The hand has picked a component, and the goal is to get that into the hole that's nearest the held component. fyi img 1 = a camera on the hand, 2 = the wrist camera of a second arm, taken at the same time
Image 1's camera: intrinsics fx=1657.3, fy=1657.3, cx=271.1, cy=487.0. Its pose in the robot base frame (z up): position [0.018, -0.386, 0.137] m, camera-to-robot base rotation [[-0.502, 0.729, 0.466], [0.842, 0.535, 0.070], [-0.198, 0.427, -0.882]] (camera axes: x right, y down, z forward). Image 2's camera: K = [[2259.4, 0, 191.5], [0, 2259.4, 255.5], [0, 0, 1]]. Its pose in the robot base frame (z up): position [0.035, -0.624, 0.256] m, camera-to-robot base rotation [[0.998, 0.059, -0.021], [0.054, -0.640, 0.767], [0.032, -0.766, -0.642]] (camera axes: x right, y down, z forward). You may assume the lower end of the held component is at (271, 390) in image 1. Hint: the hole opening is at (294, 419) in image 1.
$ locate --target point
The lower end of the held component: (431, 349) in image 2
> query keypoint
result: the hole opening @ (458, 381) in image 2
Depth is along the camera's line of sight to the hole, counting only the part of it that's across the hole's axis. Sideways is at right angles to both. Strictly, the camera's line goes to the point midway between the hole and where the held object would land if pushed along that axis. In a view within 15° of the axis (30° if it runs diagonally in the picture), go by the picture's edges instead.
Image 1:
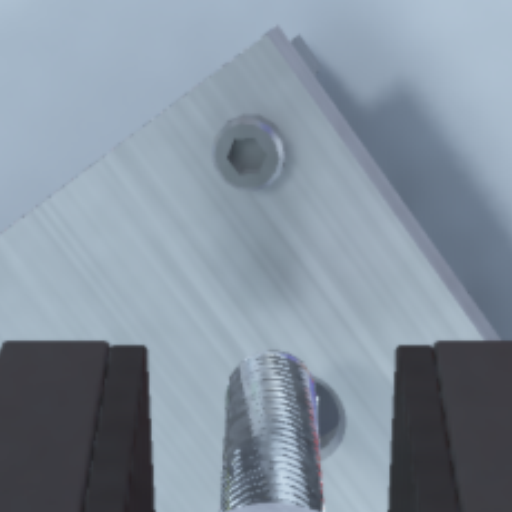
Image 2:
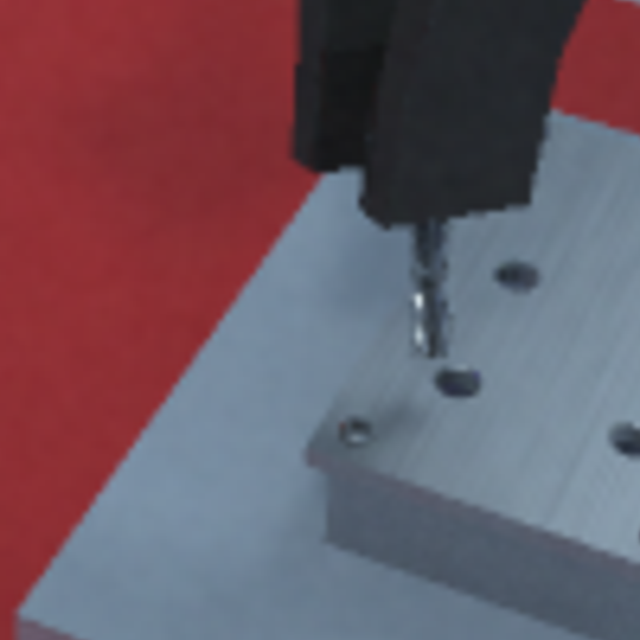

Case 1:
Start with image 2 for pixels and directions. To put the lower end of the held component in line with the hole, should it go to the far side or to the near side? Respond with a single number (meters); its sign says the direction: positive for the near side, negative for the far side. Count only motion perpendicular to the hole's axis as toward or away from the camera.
-0.0035
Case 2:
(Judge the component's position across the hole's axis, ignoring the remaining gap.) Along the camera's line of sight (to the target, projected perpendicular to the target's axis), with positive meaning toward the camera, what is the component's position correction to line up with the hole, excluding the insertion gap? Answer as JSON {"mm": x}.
{"mm": -3.5}
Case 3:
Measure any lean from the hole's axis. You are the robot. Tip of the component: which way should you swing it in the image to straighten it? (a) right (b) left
b
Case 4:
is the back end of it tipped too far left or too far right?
left
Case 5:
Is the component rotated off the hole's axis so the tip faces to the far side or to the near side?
near side
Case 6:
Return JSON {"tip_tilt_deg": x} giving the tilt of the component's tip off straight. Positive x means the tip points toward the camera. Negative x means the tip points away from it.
{"tip_tilt_deg": 9}
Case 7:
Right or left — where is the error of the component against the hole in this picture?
Left
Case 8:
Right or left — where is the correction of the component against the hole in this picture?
Right
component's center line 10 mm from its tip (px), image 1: (271, 452)
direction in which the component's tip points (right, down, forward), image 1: [0.00, -0.43, 0.90]
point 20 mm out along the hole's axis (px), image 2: (473, 277)
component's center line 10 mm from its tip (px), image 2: (430, 289)
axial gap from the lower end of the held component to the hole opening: 0.0086 m
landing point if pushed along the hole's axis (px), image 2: (425, 392)
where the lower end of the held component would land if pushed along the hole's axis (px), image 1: (295, 345)
